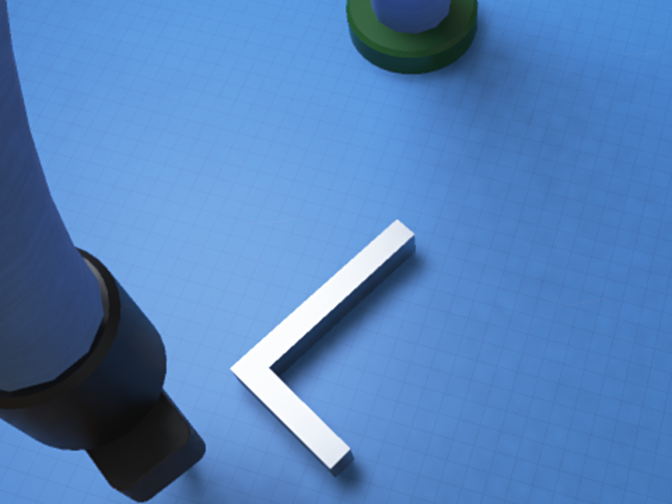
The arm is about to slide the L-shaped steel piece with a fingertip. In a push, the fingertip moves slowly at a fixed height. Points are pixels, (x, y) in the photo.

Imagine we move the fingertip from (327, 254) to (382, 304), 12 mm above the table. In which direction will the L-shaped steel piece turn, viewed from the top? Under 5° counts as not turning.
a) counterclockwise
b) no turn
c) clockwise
c
